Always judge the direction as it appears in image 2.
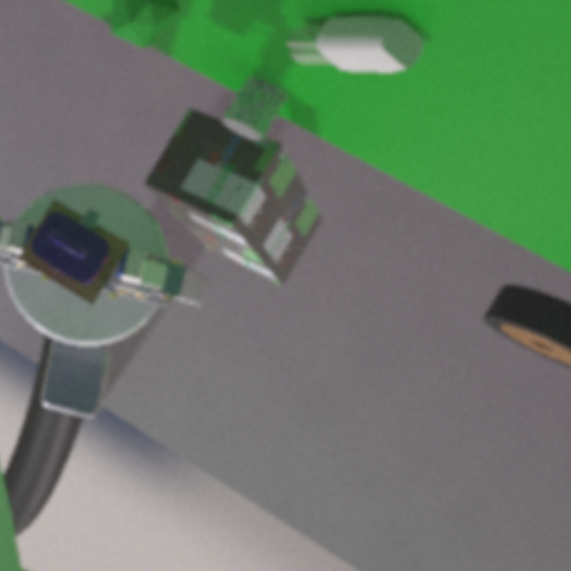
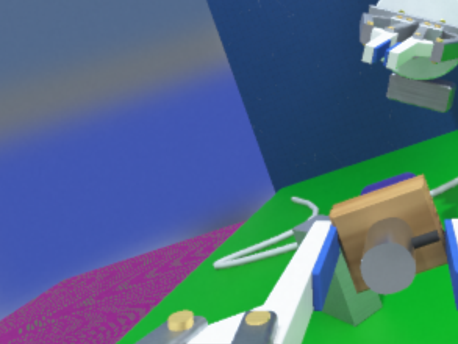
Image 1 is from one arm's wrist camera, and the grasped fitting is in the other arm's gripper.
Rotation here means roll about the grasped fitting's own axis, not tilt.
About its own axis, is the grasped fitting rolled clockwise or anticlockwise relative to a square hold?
anticlockwise
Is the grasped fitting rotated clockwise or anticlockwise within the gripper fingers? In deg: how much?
anticlockwise, 18°
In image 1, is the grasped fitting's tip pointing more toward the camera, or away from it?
toward
